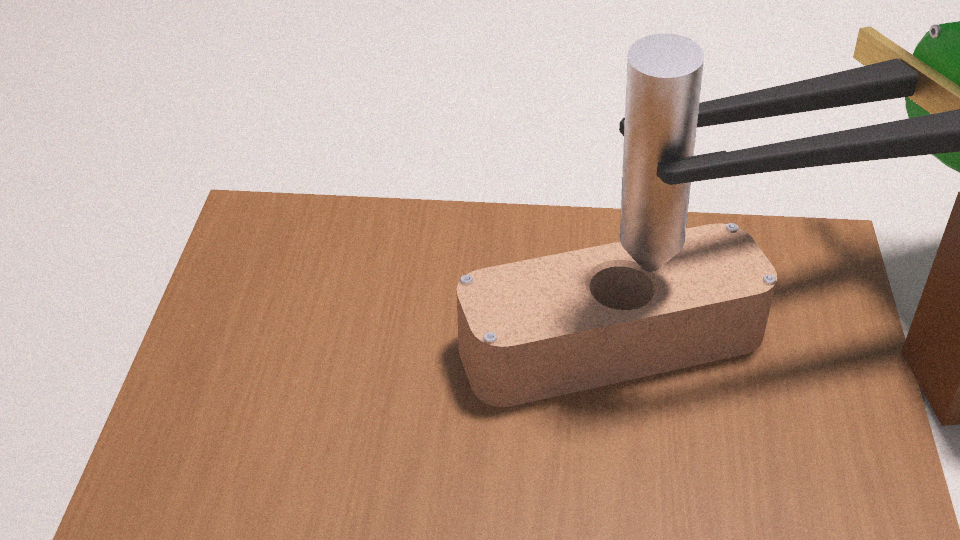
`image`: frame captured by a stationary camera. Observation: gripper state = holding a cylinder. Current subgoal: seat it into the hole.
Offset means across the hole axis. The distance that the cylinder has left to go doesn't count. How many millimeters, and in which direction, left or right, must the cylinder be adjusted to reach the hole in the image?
10 mm, left
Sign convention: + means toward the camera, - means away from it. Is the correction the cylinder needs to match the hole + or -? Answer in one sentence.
The correction is +.
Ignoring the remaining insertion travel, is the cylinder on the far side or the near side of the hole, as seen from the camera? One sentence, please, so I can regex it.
It is on the far side.
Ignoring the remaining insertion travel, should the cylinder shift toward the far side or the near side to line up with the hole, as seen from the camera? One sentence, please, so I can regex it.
It should shift toward the near side.
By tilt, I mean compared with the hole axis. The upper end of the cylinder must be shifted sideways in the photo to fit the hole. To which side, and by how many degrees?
Right, 2°
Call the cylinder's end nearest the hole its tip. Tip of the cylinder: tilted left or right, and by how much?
Right by 2°
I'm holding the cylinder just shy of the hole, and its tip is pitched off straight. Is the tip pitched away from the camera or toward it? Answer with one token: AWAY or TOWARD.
AWAY
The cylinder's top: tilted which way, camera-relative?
Toward the camera.
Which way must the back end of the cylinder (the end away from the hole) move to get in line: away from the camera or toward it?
Away from the camera
